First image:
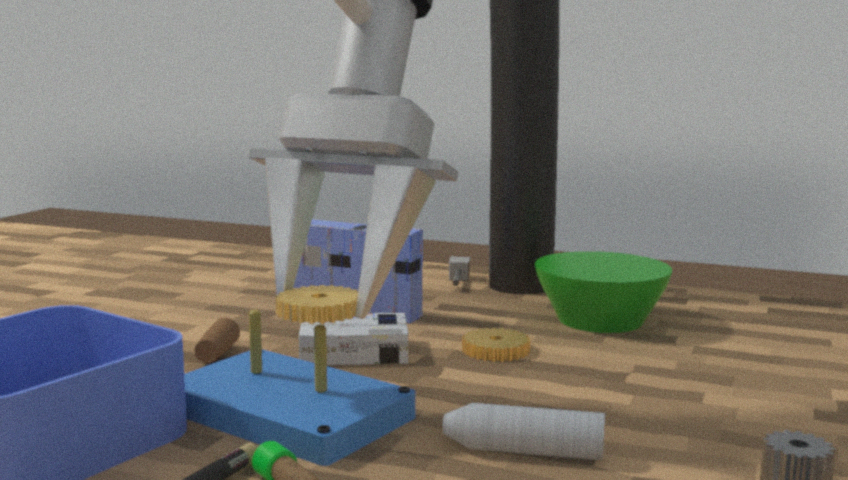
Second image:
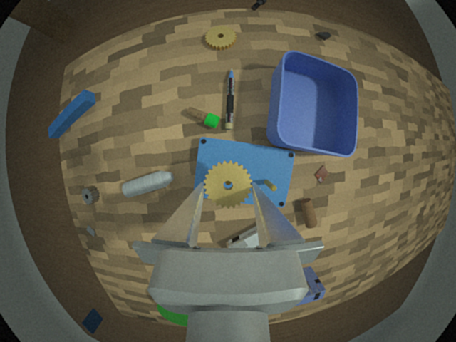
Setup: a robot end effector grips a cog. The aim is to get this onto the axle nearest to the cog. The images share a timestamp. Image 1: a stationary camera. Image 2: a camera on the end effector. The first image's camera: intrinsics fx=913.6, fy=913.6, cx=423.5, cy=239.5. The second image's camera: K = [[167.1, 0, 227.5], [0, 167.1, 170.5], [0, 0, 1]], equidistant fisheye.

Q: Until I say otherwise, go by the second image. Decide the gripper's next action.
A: It's lined up and straight, so slide it straight on.
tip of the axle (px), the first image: (320, 325)
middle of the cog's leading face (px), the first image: (319, 311)
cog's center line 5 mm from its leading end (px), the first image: (319, 302)
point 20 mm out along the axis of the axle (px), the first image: (319, 289)
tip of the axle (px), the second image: (228, 182)
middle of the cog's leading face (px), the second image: (227, 183)
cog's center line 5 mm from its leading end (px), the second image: (227, 184)
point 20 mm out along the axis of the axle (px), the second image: (228, 186)
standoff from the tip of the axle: 7.9 mm
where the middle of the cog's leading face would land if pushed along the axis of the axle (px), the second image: (228, 181)
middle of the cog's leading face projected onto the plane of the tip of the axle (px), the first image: (319, 325)
